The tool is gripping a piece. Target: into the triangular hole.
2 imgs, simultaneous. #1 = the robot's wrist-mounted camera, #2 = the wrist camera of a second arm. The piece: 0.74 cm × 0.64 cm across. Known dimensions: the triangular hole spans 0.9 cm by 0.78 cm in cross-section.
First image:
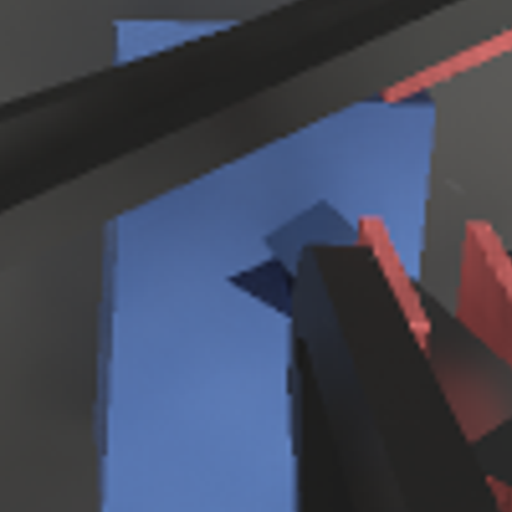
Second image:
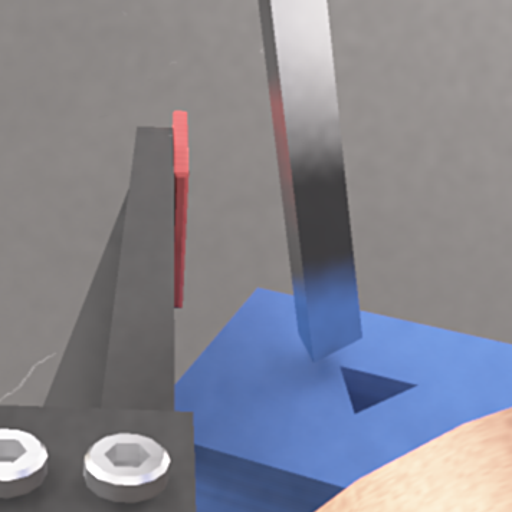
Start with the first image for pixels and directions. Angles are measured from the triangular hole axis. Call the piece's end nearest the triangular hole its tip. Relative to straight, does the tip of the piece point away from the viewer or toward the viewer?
away
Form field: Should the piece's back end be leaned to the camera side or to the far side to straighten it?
The back end should be leaned 7° to the far side.
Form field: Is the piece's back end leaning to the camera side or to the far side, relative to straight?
The back end leans 7° to the camera side.
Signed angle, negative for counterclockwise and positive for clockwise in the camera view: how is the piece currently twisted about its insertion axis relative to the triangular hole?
-5°
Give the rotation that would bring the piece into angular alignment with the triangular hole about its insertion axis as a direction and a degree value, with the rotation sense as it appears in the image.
clockwise 5 deg
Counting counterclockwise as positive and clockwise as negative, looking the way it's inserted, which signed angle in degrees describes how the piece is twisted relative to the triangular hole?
5°
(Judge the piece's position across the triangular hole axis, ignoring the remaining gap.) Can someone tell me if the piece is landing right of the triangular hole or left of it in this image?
It's landing right of it.
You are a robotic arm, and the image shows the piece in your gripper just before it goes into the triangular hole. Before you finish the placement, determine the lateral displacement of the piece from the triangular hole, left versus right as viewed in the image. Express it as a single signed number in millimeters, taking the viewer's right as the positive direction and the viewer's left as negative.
+4.0 mm
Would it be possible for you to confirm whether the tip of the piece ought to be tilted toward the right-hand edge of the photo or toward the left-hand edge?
It ought to be tilted toward the right-hand edge.
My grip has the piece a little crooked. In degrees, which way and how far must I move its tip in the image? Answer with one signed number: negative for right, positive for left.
-6°
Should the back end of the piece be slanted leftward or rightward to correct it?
It should be slanted leftward.
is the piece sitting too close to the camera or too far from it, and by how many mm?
too close to the camera, 4.9 mm
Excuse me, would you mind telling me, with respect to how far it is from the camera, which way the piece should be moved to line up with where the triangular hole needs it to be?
Farther from the camera
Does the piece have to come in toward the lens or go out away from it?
out
